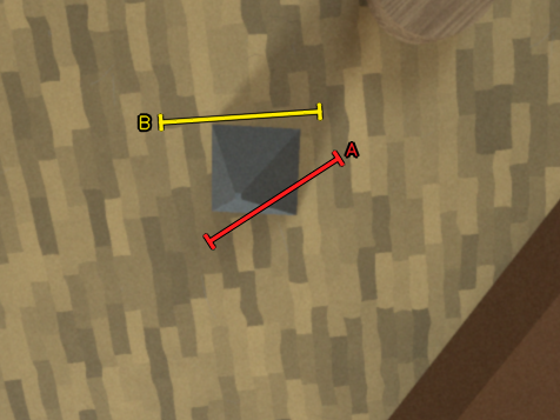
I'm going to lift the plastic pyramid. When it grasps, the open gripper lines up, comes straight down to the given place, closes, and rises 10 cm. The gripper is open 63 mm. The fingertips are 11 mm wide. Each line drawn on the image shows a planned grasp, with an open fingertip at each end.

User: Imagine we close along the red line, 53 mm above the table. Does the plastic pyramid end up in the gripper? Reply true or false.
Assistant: false
